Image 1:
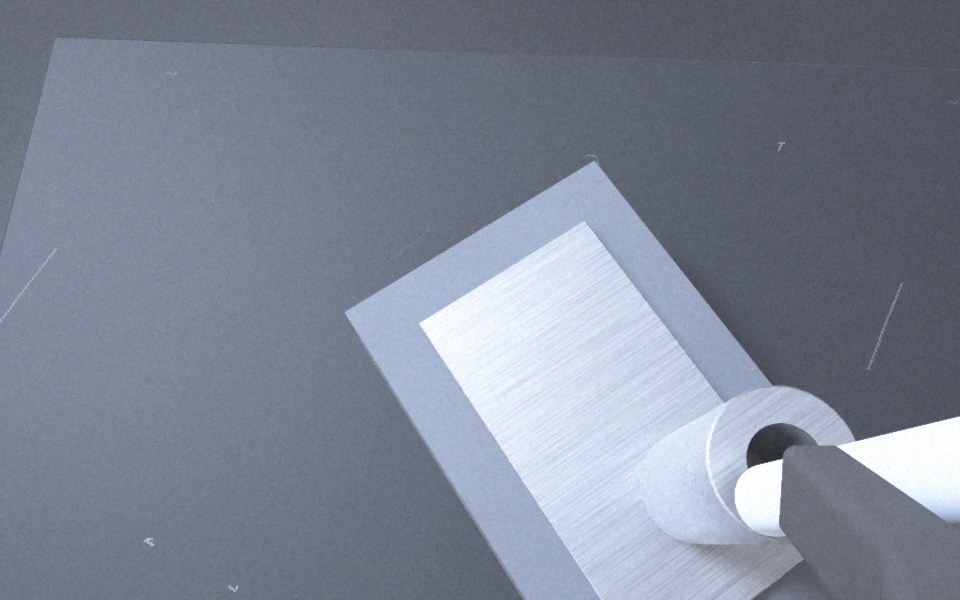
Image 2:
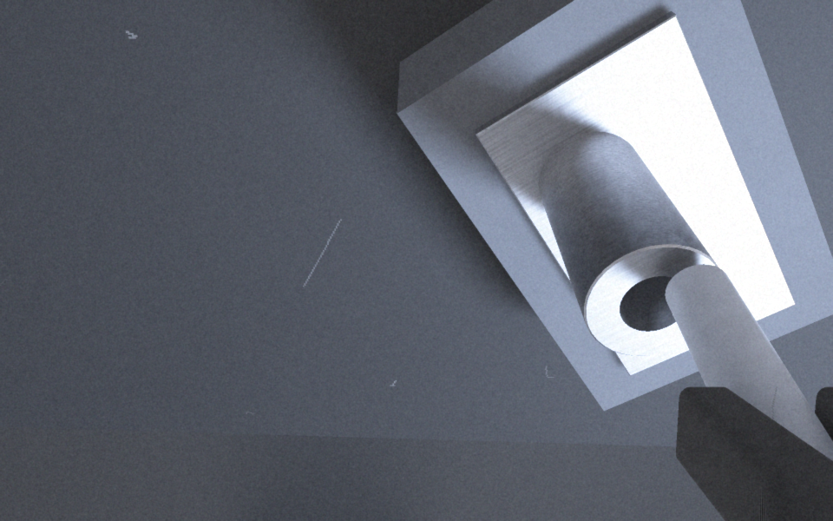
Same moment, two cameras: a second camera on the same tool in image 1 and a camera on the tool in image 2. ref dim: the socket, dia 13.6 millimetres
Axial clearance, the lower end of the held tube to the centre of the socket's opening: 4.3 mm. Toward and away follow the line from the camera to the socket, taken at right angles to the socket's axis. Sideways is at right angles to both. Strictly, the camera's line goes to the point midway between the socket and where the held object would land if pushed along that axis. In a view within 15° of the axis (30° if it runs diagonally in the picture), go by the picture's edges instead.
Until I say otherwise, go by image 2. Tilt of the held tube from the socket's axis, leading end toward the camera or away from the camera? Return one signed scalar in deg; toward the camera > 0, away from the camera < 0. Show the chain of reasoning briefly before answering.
If it were straight, the held tube would be seen about 42° from end-on
It's seen about 40° from end-on
Its rear end leans 42 - 40 = 2° toward the camera, so its leading end points away from the camera
Final answer: -2
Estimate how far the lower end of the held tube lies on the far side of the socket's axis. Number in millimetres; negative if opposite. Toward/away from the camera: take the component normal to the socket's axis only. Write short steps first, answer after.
Image 2: leading end at (697,290), socket at (654,304)
Image 1: leading end at (769,499), socket at (785,462)
Let g be the gap along the axis, d the offset away from image 2's camera, and s the offset to the right in image 2
s ≈ 8.1 mm
In image 2 it looks 0.8 mm out along the axis: 0.66 g + 0.75 d - 0.03 s = 0.8
In image 1 it looks 5.1 mm across the axis (down is positive): -0.94 d + 0.35 s = 5.1
Solving: g = 4.3 mm, d = -2.4 mm
Final answer: -2.4
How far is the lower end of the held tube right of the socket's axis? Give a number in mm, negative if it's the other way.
8.1
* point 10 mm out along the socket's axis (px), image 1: (810,455)
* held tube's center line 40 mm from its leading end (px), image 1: (918,480)
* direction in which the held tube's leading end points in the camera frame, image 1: [-0.05, 0.30, 0.95]
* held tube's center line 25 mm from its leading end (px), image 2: (749,385)
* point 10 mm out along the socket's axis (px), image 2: (671,337)
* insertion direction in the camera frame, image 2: [0.00, -0.55, 0.84]
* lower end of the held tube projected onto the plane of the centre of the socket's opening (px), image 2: (689,276)
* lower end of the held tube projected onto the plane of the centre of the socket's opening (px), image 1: (759,501)
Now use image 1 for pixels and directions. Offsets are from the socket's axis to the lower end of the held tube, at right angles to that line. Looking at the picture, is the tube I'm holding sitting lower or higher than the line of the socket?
lower
